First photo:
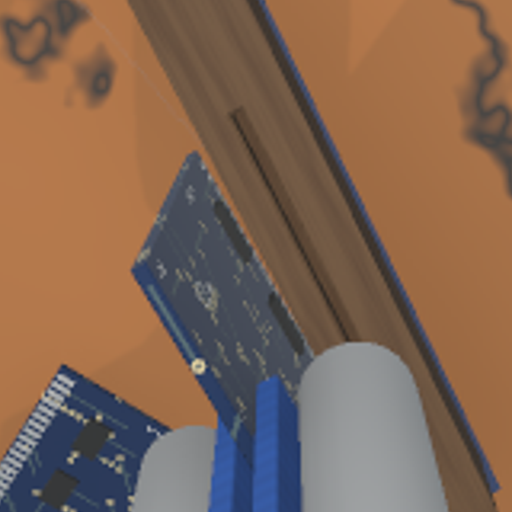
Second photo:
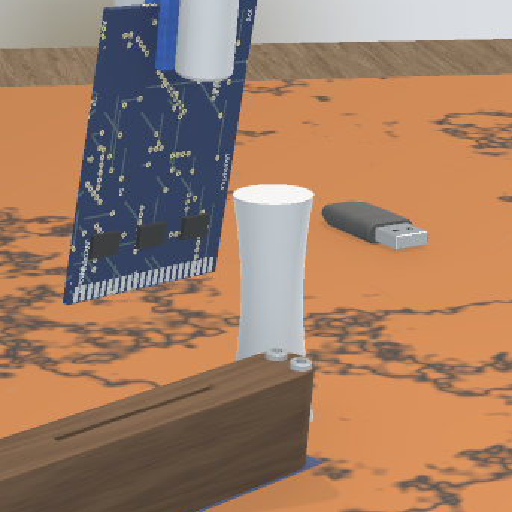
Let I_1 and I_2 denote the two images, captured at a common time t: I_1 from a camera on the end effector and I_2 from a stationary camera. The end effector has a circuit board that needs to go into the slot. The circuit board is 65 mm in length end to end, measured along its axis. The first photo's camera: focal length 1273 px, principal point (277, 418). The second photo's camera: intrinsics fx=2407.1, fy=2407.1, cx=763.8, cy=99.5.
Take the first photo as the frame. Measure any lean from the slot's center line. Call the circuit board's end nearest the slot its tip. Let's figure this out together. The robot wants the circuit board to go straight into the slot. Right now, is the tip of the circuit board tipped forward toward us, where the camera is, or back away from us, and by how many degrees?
Back away from us, 4 degrees.

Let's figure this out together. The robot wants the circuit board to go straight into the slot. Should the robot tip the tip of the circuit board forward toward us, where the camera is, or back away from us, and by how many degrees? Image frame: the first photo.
Forward toward us, 4 degrees.

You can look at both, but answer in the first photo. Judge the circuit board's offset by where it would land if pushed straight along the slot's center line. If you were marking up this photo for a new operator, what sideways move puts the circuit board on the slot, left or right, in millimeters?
Right, 4.4 mm

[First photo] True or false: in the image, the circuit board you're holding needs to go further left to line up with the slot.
False

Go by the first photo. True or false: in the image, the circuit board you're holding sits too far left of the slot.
True

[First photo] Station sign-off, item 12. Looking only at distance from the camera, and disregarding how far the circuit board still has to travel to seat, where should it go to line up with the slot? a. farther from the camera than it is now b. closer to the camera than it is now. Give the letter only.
a

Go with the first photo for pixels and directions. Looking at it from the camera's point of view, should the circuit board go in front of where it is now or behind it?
behind

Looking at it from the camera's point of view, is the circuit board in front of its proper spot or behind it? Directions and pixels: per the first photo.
front

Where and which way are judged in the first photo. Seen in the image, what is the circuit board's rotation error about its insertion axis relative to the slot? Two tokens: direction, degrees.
anticlockwise 3

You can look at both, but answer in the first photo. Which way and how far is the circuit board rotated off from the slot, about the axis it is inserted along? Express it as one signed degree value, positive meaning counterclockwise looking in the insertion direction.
+3°

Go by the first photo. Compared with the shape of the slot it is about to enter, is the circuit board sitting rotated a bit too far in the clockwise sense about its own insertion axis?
No
